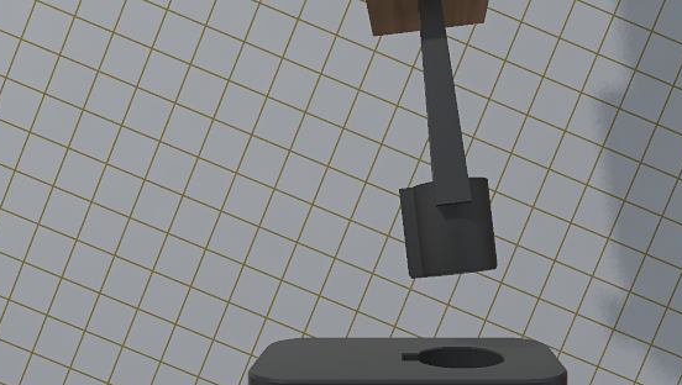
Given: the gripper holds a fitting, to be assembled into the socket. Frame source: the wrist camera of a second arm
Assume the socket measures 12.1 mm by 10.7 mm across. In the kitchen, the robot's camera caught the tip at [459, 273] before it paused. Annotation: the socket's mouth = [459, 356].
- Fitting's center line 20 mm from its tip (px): [441, 110]
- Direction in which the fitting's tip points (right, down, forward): [0.11, 0.99, 0.00]
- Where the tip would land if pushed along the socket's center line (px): [458, 352]
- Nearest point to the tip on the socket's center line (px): [460, 275]
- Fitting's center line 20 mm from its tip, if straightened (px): [461, 104]

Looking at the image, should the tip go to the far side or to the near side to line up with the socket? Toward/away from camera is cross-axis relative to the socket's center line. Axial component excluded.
Near side

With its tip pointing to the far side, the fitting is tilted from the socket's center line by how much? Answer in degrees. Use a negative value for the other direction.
-9

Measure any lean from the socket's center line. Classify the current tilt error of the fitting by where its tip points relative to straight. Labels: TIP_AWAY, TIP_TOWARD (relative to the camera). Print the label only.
TIP_TOWARD

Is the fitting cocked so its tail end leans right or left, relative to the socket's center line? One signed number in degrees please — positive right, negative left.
-7
